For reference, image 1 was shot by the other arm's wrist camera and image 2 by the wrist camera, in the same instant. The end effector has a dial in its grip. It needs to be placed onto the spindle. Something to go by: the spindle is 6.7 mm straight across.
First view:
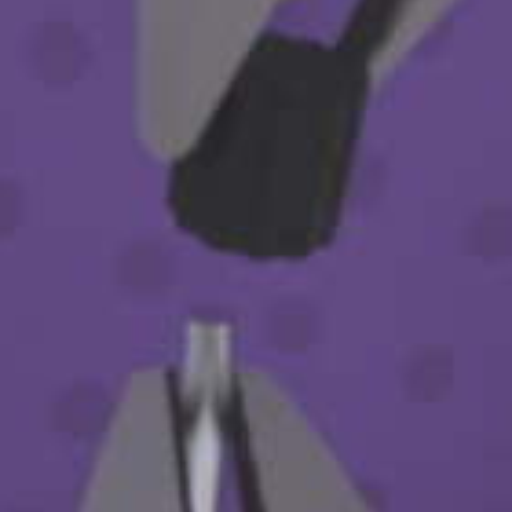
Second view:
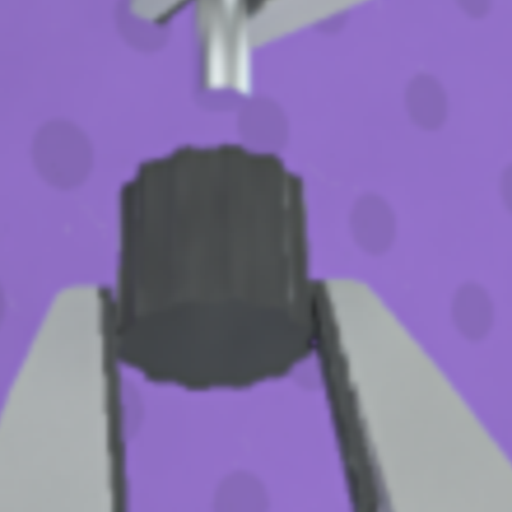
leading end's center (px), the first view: (252, 213)
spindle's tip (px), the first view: (210, 313)
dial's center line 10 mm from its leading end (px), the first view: (267, 140)
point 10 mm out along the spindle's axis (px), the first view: (214, 243)
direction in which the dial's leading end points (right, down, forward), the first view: [-0.09, 0.92, 0.39]
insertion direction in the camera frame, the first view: [0.00, 0.97, 0.26]
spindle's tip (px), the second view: (221, 99)
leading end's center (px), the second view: (213, 197)
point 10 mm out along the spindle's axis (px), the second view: (222, 173)
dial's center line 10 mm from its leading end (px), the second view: (214, 272)
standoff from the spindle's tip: 15 mm
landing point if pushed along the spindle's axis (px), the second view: (212, 79)
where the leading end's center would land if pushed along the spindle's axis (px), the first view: (245, 325)

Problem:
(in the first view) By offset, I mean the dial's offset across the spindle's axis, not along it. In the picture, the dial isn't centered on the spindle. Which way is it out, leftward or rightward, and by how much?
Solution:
Rightward, 5 mm

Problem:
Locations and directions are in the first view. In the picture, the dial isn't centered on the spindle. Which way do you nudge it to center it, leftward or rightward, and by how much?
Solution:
Leftward, 5 mm

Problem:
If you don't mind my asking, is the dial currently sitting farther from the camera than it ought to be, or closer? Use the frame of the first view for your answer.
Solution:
closer

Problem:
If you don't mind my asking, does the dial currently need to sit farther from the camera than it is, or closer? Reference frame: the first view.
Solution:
farther

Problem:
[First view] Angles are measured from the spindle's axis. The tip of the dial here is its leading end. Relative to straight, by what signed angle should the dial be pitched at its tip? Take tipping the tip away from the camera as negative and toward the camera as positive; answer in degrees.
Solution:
+7°

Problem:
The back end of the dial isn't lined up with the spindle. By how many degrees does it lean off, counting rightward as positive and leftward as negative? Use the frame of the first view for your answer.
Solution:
+7°

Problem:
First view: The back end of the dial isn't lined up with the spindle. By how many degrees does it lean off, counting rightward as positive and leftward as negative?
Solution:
+7°

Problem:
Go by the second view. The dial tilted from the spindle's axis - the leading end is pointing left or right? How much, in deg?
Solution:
1° left

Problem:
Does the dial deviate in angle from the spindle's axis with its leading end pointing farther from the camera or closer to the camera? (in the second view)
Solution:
farther
